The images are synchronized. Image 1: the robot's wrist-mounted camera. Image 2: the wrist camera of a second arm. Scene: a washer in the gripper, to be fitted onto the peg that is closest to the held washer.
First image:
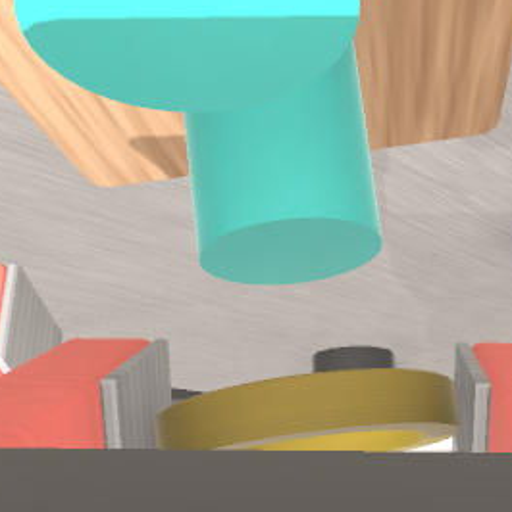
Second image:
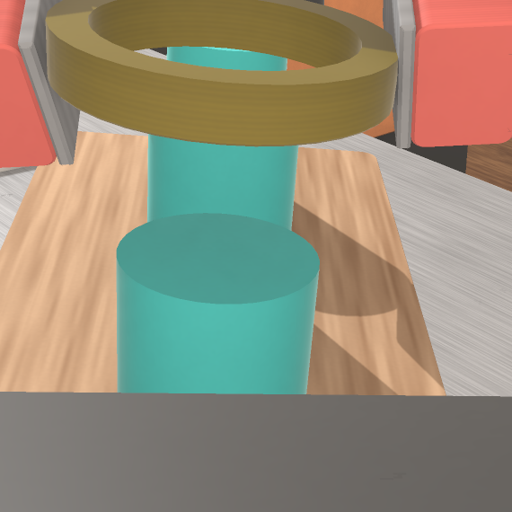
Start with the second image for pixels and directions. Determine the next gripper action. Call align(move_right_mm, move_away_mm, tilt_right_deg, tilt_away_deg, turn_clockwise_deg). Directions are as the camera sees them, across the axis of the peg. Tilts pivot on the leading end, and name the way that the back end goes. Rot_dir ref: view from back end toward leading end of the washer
align(0.3, -1.1, 0, 0, 0)
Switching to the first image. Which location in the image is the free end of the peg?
(292, 254)
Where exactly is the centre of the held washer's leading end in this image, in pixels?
(307, 404)
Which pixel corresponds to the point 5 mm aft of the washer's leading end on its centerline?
(312, 441)
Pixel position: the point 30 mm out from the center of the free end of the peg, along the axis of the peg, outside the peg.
(319, 472)
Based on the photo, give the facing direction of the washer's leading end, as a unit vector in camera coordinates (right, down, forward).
[-0.14, -0.98, 0.15]
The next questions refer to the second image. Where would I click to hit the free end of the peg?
(219, 255)
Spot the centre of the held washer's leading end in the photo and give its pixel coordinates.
(224, 85)
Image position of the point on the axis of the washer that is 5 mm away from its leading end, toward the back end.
(227, 41)
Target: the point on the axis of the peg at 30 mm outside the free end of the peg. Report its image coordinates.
(231, 7)
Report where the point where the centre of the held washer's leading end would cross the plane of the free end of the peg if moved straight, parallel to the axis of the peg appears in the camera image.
(216, 250)
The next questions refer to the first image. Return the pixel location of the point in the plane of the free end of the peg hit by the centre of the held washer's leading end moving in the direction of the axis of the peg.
(288, 252)
